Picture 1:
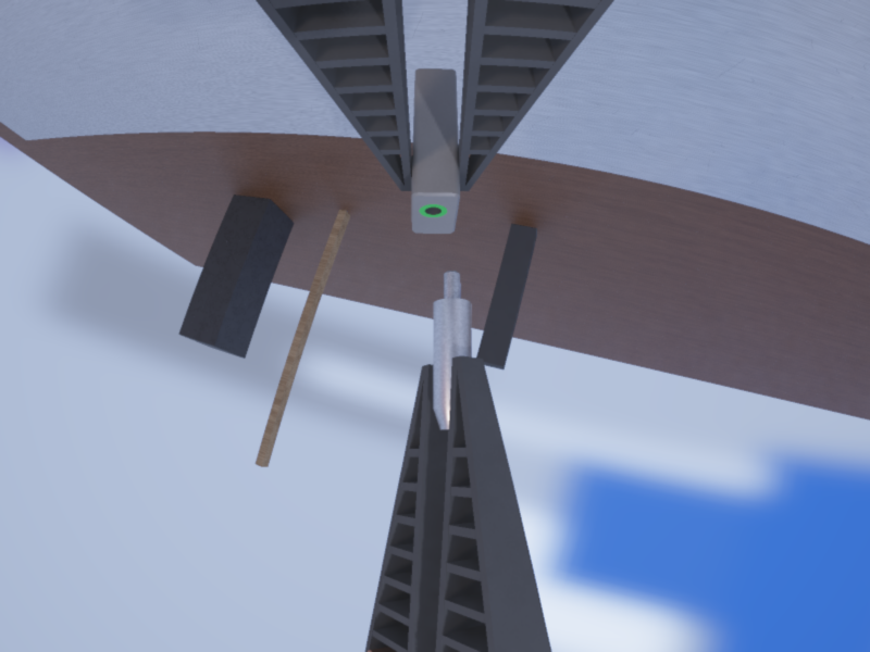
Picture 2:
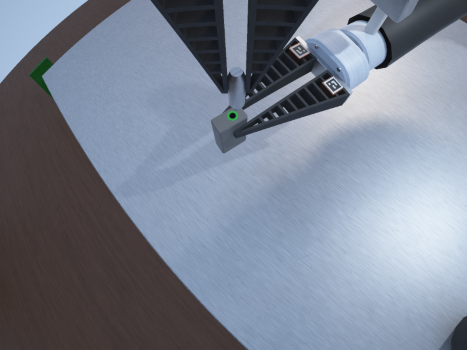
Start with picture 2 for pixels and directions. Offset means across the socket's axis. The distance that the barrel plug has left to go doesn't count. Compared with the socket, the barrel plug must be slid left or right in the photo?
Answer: Left
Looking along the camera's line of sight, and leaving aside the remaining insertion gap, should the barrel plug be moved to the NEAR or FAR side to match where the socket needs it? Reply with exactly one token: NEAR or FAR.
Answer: FAR
